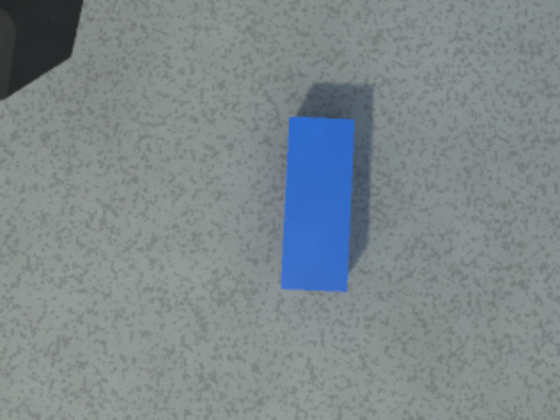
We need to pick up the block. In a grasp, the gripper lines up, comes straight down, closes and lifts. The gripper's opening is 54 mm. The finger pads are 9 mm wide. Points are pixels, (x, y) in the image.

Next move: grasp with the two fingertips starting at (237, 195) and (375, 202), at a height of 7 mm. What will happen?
It's held firmly, and lifts cleanly.
